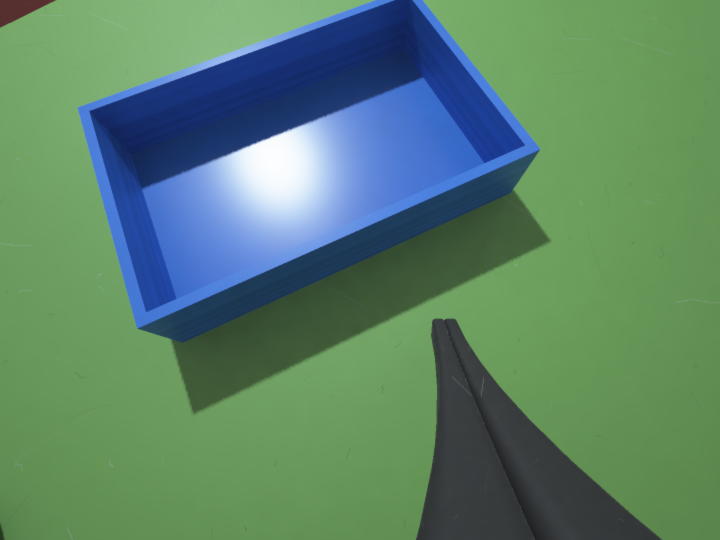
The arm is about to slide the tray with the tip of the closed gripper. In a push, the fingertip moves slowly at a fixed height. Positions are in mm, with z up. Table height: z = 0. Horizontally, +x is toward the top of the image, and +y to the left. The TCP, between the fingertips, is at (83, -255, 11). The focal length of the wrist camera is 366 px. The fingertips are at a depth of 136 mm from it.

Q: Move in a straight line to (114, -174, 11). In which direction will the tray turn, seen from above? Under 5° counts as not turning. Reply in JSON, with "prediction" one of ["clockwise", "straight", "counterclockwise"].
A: {"prediction": "clockwise"}
